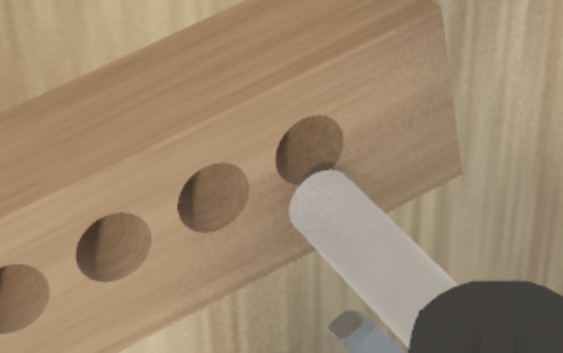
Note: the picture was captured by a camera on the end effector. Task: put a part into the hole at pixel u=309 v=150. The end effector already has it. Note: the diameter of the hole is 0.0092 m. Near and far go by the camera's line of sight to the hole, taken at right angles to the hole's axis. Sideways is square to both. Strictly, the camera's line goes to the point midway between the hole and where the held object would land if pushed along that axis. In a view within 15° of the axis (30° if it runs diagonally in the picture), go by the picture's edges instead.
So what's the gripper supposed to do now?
Move the part 3.3 mm up in the image and 4.5 mm closer to the camera. Then slide it straight in.
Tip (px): (320, 201)
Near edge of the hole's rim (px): (288, 129)
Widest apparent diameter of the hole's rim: 78 px
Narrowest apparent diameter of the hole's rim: 58 px
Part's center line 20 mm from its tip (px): (409, 292)
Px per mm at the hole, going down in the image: 8.5
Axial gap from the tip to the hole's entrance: 2.7 mm
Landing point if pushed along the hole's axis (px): (310, 190)
